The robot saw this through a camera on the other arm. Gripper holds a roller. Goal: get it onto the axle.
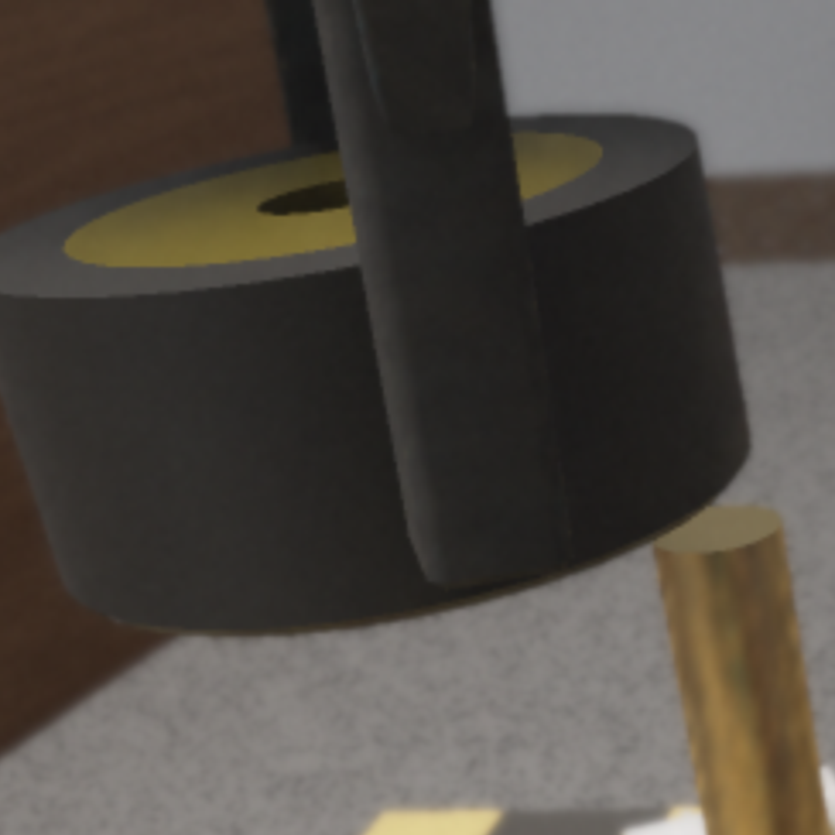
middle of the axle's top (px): (716, 528)
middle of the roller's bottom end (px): (416, 505)
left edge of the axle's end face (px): (650, 540)
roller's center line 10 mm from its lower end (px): (375, 340)
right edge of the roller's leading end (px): (751, 442)
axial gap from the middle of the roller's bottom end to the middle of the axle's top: 6 mm
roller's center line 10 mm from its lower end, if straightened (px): (377, 340)
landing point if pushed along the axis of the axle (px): (439, 604)
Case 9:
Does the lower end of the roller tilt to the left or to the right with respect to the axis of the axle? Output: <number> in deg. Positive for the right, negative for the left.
1
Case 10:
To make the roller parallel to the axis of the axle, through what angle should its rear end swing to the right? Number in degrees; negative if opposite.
1
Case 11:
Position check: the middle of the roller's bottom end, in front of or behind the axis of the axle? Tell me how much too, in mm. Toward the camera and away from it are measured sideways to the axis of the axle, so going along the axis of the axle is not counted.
in front, 5 mm
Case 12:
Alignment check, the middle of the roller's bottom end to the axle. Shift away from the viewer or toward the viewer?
away
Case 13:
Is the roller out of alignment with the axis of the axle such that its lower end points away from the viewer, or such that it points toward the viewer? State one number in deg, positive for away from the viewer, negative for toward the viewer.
-1
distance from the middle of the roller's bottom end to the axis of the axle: 18 mm
